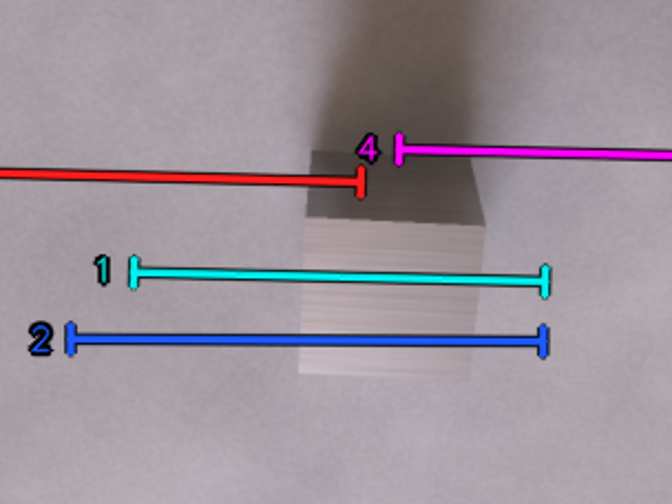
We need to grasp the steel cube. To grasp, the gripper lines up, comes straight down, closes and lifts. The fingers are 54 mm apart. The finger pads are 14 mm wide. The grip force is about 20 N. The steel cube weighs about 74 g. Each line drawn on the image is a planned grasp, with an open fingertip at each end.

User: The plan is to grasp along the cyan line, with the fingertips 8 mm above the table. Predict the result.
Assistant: It's held firmly, and lifts cleanly.
